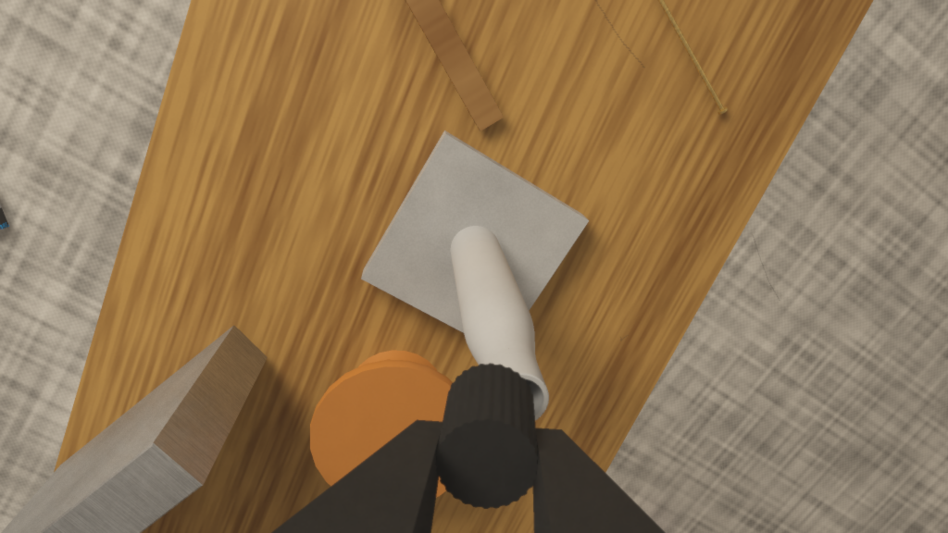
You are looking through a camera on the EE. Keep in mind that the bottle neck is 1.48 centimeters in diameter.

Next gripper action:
Swing the held cap's tail end 7° right and 3° farther from the camera, pivoting on its leading end. Move the held cap 7 mm right and 6 mm farther from the camera. Then slide it straight on.

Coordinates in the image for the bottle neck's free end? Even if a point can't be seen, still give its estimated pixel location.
(519, 400)

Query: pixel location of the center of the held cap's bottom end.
(490, 402)

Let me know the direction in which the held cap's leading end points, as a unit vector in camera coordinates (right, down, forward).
[0.05, -0.29, 0.96]

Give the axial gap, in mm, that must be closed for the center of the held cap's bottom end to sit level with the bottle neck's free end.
8 mm

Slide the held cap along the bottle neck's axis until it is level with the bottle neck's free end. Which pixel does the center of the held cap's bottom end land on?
(486, 386)
